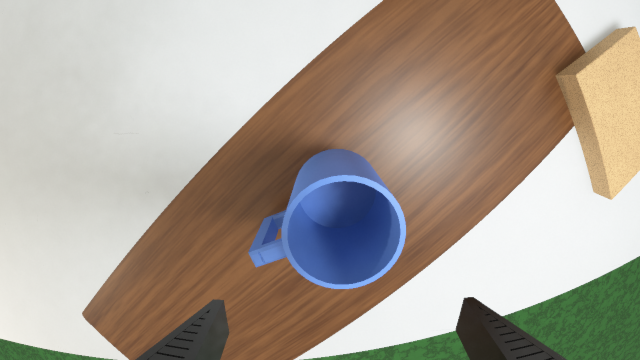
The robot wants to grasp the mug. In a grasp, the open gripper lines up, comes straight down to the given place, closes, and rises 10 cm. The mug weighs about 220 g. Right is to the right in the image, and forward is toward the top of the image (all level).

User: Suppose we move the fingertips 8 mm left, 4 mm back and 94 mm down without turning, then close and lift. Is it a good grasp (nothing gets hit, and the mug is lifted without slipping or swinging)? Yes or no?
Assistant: No

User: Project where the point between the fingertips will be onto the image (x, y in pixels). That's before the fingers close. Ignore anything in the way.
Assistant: (323, 234)

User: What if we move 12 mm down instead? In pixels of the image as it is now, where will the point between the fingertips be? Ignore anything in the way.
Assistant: (344, 304)

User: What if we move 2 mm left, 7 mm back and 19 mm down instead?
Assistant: (337, 306)
